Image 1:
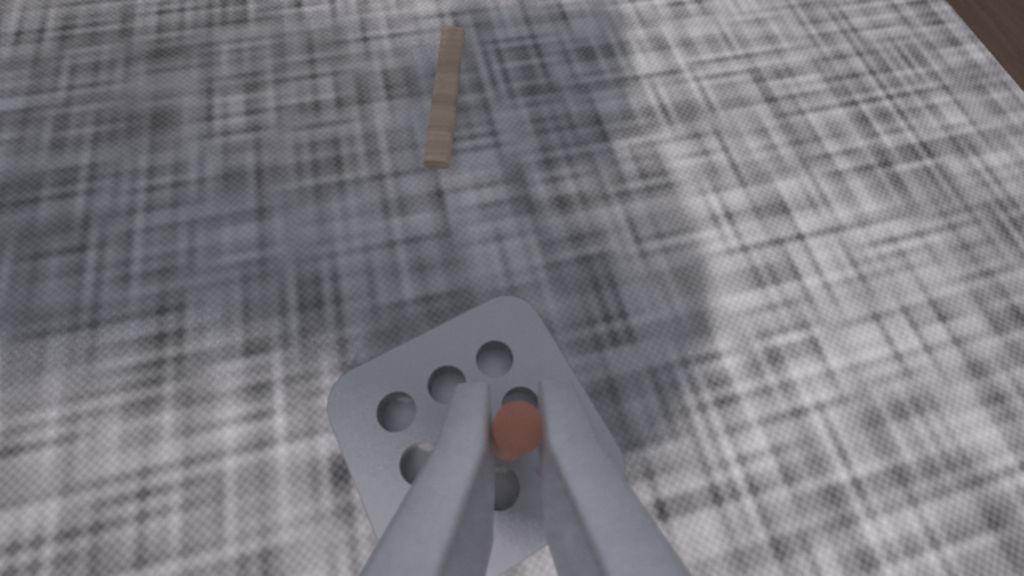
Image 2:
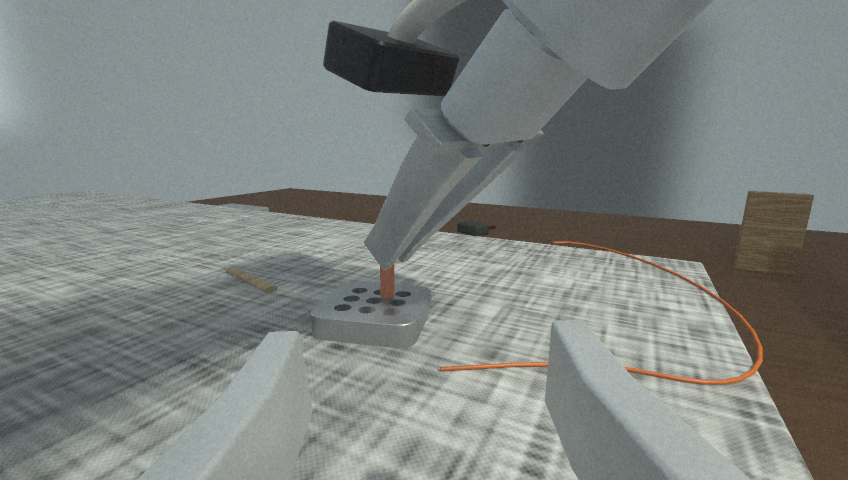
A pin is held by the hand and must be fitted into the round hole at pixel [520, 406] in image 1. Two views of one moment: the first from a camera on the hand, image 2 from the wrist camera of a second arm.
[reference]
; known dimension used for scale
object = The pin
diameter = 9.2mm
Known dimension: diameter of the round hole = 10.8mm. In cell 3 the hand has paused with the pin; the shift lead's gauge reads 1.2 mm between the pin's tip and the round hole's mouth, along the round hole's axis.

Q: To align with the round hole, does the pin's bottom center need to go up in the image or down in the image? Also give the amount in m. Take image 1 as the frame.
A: Up, 0.009 m
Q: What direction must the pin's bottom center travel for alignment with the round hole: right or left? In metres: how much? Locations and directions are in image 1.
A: Right, 0.003 m
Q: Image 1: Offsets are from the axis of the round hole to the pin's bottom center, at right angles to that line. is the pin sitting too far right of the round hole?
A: no
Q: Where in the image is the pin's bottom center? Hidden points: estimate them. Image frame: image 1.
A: (508, 442)
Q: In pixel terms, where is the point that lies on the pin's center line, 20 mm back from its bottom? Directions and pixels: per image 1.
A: (512, 436)
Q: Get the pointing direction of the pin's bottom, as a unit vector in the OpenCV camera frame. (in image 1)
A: [-0.05, 0.38, 0.93]
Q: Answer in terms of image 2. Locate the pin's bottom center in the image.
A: (387, 295)
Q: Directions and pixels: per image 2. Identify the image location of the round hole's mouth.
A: (381, 292)
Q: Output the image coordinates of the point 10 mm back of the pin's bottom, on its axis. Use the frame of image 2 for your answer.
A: (387, 280)
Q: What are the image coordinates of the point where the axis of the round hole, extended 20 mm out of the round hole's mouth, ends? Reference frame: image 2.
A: (380, 263)
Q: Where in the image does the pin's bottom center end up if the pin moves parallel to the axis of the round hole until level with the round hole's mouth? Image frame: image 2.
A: (387, 297)
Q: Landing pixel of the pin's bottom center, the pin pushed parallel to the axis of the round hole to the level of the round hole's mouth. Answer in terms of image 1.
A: (508, 442)
